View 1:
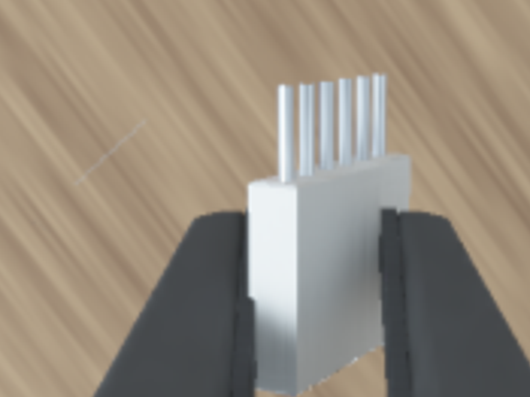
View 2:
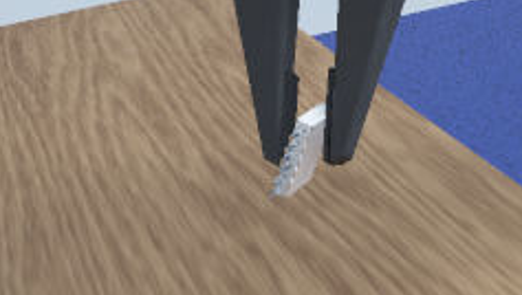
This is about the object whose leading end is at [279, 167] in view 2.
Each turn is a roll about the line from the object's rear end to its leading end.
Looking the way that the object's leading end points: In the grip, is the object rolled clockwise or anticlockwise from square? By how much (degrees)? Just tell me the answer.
29° anticlockwise
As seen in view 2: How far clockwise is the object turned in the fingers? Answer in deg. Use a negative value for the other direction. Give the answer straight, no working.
+29
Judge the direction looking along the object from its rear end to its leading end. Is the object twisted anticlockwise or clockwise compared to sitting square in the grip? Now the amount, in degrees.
29° anticlockwise
